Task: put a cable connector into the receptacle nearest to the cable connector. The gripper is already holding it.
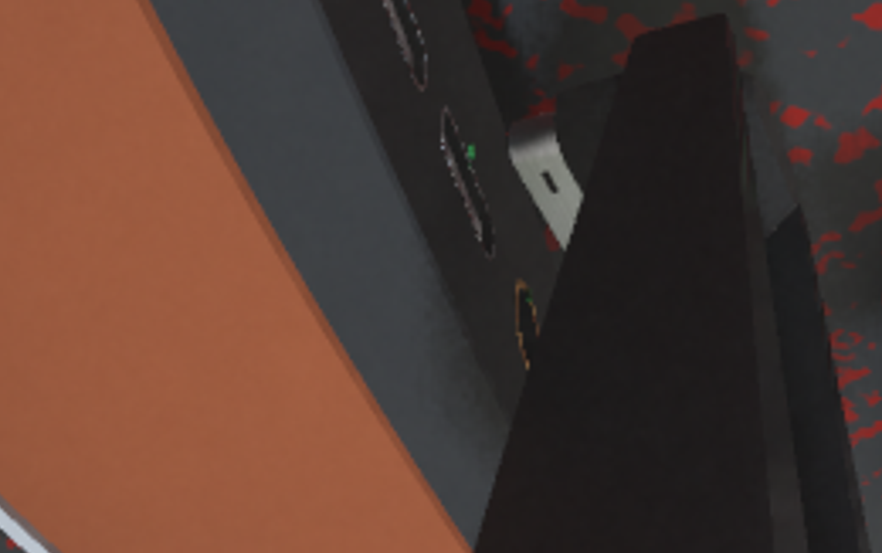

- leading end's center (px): [544, 196]
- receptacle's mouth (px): [468, 186]
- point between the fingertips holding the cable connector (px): [725, 127]
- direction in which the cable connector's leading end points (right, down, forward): [-0.95, 0.22, 0.21]
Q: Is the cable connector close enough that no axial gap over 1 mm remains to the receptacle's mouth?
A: no
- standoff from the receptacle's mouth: 10 mm
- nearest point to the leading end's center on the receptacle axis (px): [544, 173]
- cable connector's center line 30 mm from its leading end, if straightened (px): [778, 157]
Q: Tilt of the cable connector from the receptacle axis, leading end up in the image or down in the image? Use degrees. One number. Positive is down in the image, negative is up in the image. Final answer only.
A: 3
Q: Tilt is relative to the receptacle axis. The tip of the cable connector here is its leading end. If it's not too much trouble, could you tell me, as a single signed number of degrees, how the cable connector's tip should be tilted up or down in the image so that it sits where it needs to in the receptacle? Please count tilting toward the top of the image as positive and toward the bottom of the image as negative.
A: +3°
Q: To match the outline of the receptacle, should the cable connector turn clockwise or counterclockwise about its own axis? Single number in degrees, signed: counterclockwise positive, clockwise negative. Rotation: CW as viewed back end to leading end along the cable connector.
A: 3
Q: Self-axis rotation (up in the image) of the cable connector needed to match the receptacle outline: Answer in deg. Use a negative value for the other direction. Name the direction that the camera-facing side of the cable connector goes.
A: -3
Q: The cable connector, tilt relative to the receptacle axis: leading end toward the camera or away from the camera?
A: away
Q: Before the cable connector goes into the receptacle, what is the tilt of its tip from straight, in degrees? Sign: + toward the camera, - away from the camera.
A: -10°
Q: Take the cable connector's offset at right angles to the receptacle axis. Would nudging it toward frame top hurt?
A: No
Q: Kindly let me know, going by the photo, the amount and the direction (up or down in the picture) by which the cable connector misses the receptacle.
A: Down, 3 mm
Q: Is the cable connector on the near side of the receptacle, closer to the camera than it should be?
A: Yes
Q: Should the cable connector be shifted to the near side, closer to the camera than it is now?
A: No
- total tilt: 11°
